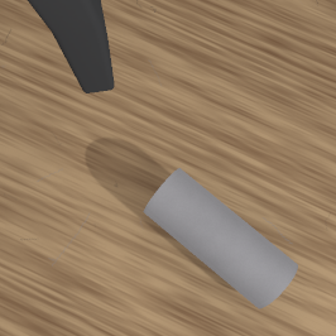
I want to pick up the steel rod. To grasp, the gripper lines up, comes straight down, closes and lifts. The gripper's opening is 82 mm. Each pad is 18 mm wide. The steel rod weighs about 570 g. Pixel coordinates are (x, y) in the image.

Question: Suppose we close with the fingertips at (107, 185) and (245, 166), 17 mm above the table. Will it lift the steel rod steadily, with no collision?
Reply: No.
